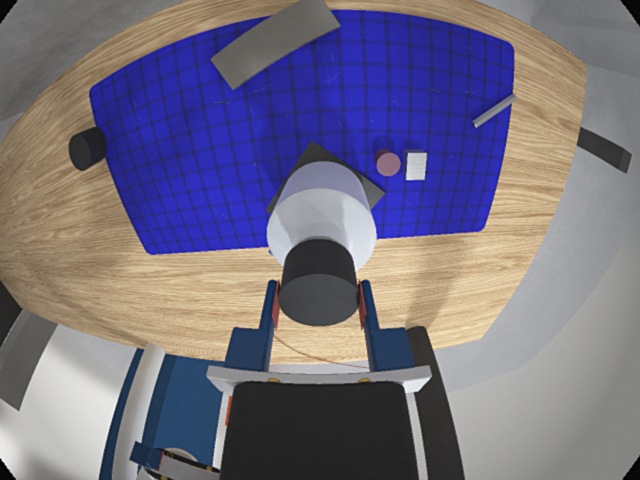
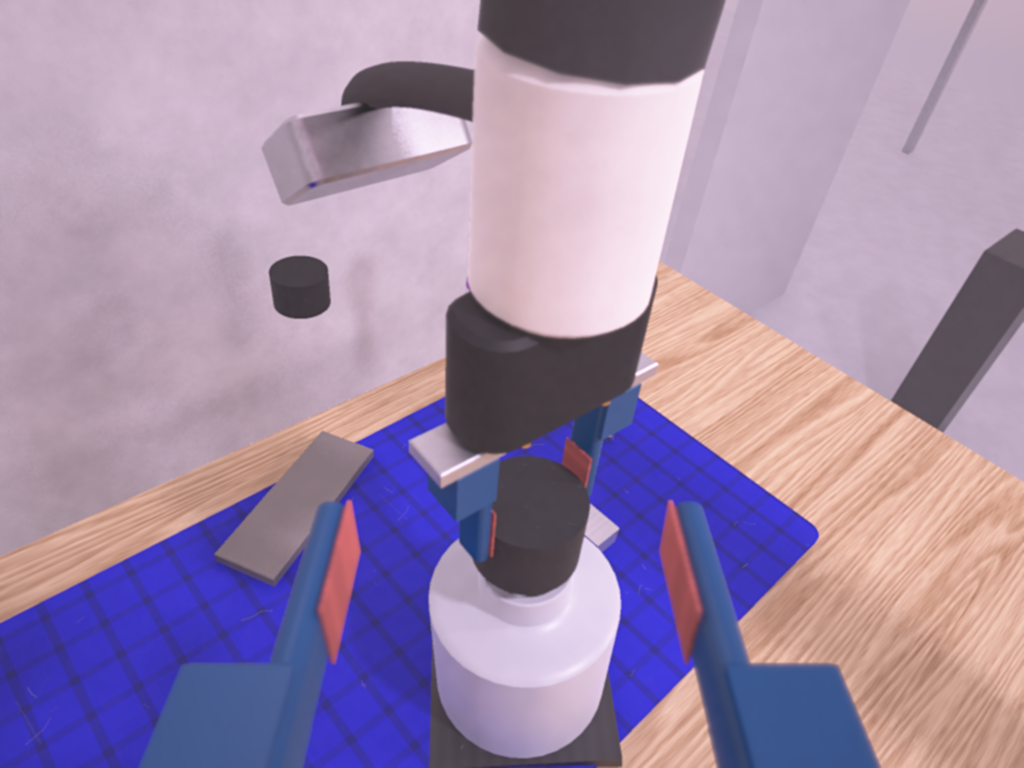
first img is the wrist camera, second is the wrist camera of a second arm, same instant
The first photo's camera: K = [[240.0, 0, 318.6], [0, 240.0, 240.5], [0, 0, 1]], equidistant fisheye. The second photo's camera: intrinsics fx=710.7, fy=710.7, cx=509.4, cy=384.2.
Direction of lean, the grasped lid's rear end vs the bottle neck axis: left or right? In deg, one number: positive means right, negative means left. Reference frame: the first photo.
3

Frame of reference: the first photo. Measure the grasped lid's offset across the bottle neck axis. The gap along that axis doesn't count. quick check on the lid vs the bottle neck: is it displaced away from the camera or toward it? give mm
toward the camera, 1 mm

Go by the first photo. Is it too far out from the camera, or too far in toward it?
Too far in toward the camera, 1 mm.
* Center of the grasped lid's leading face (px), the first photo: (319, 267)
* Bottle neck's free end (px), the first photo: (319, 259)
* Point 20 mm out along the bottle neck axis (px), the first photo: (318, 280)
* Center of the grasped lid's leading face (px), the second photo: (525, 547)
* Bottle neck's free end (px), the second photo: (526, 562)
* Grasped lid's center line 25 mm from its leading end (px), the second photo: (530, 507)
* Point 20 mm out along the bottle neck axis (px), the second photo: (528, 532)
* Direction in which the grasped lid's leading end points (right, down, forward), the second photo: [-0.07, 0.75, 0.66]
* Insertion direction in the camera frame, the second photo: [-0.02, 0.74, 0.67]
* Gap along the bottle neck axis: 9 mm
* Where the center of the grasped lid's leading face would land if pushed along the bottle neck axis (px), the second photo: (524, 560)
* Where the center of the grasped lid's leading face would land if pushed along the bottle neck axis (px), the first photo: (319, 258)
